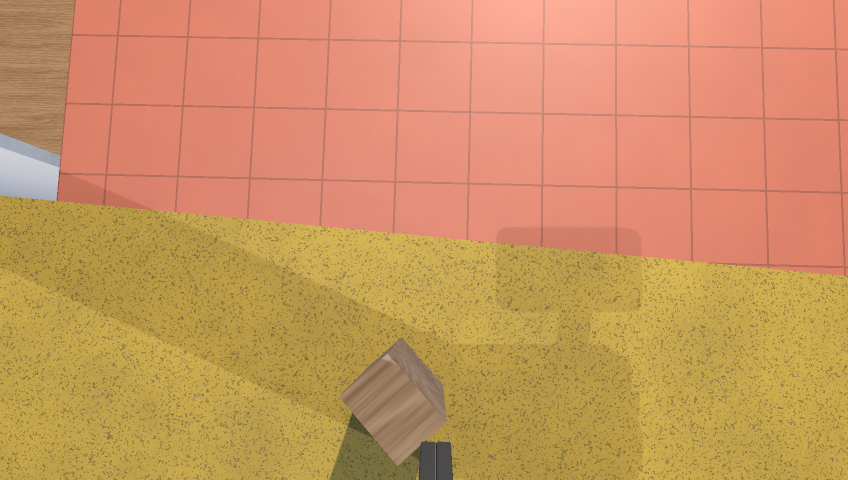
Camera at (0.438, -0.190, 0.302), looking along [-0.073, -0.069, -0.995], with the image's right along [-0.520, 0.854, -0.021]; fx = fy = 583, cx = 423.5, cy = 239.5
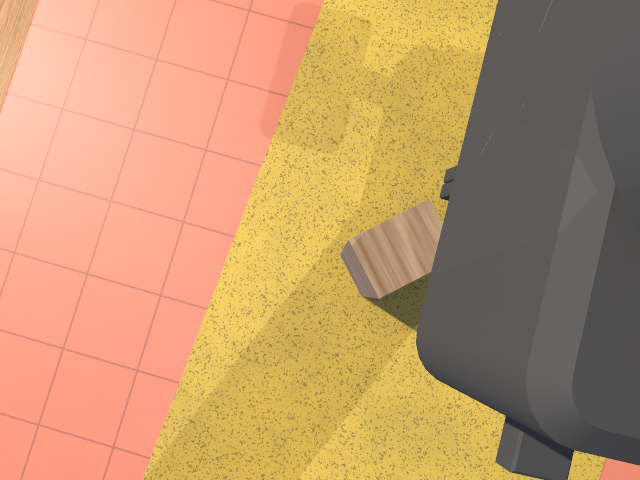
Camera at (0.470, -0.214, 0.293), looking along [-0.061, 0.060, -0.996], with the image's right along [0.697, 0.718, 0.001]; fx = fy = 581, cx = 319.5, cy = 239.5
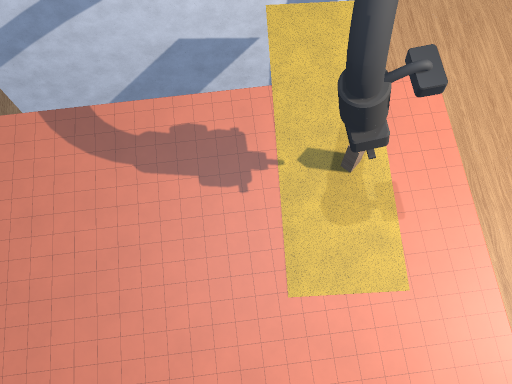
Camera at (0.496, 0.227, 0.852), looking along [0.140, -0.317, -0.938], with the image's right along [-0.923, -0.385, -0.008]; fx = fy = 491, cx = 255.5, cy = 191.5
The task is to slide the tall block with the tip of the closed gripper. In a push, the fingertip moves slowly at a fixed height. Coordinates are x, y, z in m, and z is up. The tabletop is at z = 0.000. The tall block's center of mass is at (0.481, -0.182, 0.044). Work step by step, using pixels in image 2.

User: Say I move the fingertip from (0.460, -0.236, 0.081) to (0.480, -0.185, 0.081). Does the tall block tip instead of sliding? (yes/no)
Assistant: Center of mass: (389, 255)
Path: (255, 313) to (393, 252)
The push is 0.081 m up, and the edge of the base is 0.016 m past the center of mass.
Tipping takes table friction over about 0.2, and most tables have more.
Answer: yes
